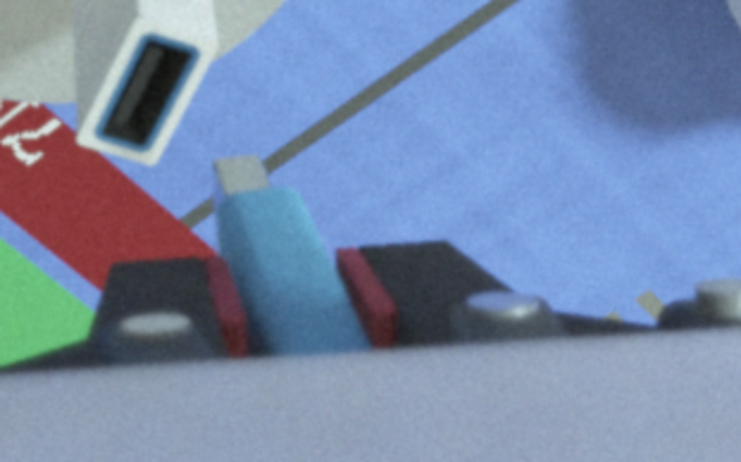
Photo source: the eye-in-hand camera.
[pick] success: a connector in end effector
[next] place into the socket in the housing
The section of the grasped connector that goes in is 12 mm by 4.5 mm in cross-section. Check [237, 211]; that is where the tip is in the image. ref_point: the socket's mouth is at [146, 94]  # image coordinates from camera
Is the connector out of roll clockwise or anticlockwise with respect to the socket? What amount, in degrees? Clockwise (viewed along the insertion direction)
Anticlockwise, 26°
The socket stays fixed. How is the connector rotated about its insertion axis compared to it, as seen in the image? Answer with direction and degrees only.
counterclockwise 26 degrees
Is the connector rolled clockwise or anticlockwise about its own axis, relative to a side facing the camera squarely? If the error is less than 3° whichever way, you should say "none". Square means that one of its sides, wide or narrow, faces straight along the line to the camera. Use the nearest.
Clockwise
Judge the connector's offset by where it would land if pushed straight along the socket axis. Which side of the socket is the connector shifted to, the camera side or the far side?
The far side, 6.9 mm.
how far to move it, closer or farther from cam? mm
closer, 6.9 mm
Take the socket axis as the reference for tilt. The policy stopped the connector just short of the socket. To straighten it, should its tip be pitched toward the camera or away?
Its tip should be pitched toward the camera.
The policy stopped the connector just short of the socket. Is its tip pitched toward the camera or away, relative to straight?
Its tip is pitched away from the camera.
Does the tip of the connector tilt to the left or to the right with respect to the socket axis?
Left
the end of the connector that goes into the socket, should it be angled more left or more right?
right
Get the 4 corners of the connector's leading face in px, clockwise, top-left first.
[210, 158], [258, 152], [262, 262], [216, 268]
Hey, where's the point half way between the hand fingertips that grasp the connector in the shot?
[282, 317]
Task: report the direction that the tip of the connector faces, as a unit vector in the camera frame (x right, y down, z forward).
[-0.09, -0.45, 0.89]
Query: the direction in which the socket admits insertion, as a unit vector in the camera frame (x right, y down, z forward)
[-0.01, -0.62, 0.78]
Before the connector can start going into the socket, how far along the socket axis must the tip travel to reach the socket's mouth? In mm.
11.2 mm
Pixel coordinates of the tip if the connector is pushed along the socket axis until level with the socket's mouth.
[227, 140]
